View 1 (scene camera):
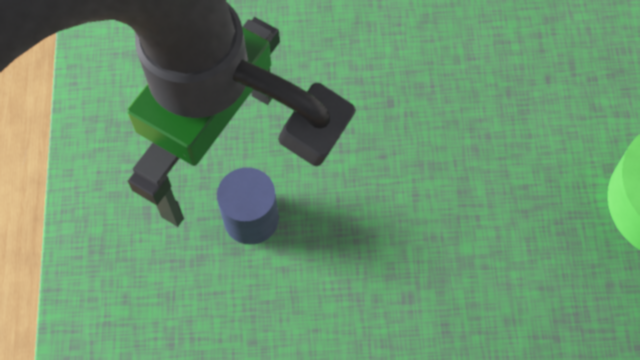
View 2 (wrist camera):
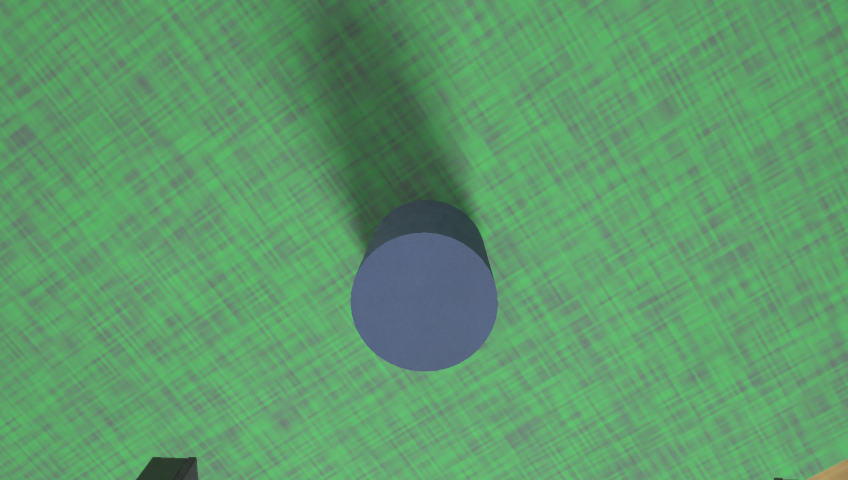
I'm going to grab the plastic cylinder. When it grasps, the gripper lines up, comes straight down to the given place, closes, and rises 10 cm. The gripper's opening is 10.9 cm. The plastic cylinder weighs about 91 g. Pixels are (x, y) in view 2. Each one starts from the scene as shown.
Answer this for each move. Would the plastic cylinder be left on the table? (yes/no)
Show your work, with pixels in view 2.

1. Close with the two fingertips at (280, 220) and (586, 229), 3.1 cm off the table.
Way in: clear.
The fingers overlap it by 2.3 cm from their tips.
They meet a corner or a slope.
That's too steep for friction to hold.
Answer: yes

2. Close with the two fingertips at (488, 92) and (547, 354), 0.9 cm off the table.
Way in: clear.
Between the pads: nothing. They close 0.7 cm to the side of it.
Answer: yes

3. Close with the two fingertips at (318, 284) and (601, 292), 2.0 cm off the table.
Way in: clear.
The fingers overlap it by 3.5 cm from their tips.
Width at the pads: 4.8 cm
Once gripped, the pads press on it head-on.
Weight: about 91 g
Center of mass: (425, 278), 0.6 cm horizontally from the middle of where it's gripped
The pads can hold that.
Answer: no

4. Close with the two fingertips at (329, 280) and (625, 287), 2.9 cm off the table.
Way in: clear.
The fingers overlap it by 2.6 cm from their tips.
Width at the pads: 4.8 cm
Once gripped, the pads press on it head-on.
Weight: about 91 g
Center of mass: (425, 278), 0.1 cm horizontally from the middle of where it's gripped
The pads can hold that.
Answer: no

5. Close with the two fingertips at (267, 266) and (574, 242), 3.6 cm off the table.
Way in: clear.
The fingers overlap it by 1.9 cm from their tips.
Width at the pads: 4.6 cm
Once gripped, the pads press on it about 10° from head-on.
Weight: about 91 g
Center of mass: (425, 278), 1.2 cm horizontally from the middle of where it's gripped
The pads can hold that.
Answer: no
